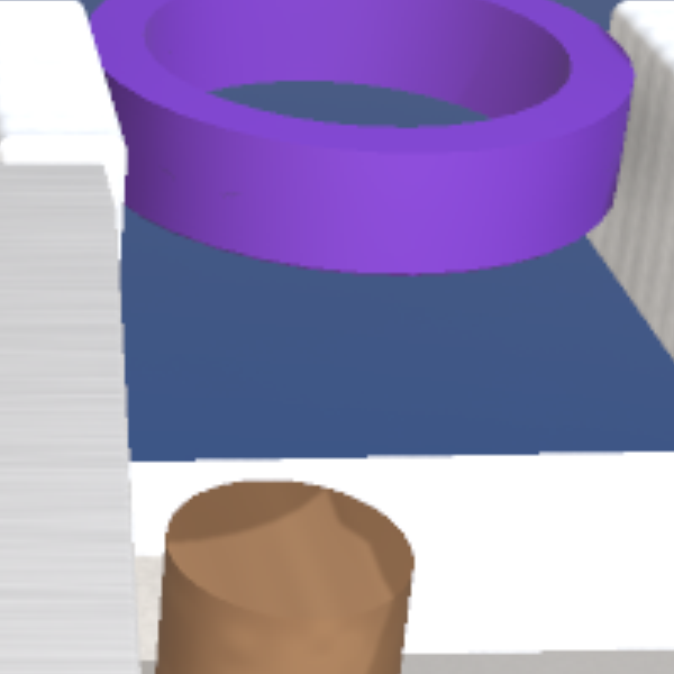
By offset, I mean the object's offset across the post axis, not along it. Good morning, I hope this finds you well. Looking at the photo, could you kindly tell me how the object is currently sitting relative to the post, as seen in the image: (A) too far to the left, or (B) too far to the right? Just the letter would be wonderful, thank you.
B
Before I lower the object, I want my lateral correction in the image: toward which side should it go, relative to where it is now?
The left.
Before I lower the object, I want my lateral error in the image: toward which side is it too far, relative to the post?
The right.
